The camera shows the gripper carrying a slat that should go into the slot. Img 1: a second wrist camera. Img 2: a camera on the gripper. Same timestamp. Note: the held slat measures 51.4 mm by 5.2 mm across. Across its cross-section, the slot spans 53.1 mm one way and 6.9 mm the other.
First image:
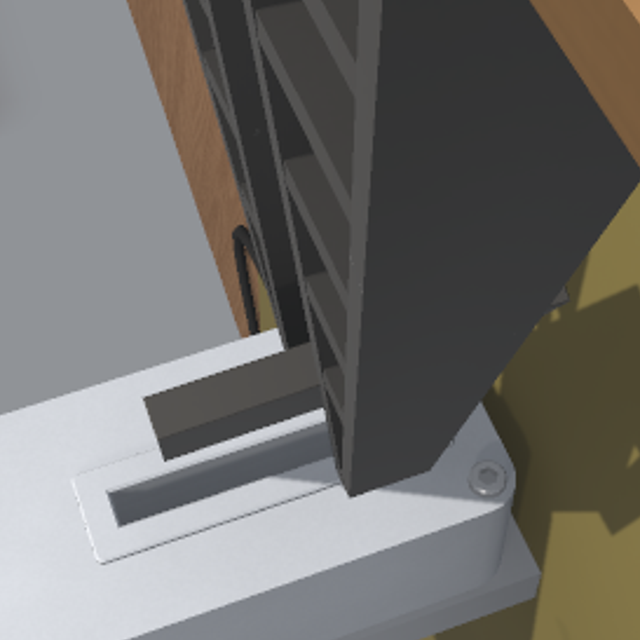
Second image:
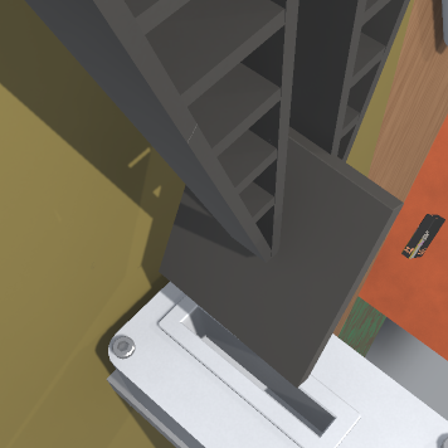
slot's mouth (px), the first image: (264, 458)
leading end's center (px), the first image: (311, 394)
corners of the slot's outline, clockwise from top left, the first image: (109, 491), (400, 394), (415, 426), (120, 525)
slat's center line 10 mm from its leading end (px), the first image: (317, 388)
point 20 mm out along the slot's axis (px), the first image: (255, 394)
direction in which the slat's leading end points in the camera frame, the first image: [-0.13, 0.05, 0.99]
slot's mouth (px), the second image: (255, 367)
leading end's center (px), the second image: (230, 323)
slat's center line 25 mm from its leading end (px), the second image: (258, 257)
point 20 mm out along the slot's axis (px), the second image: (251, 340)
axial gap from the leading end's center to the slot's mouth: 16.4 mm
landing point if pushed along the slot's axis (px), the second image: (235, 346)
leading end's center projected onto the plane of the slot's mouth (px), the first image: (314, 446)
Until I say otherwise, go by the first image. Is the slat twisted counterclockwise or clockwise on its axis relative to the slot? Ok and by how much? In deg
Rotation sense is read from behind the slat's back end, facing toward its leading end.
0°
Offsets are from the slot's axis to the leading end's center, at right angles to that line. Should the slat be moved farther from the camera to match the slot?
No
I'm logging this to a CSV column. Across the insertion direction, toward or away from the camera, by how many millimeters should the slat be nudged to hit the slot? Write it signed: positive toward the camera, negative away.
1.3
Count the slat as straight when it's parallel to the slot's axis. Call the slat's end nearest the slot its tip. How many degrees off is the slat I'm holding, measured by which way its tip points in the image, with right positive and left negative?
-5°
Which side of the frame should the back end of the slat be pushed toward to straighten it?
Left
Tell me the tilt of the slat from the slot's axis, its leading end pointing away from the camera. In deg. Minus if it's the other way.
28
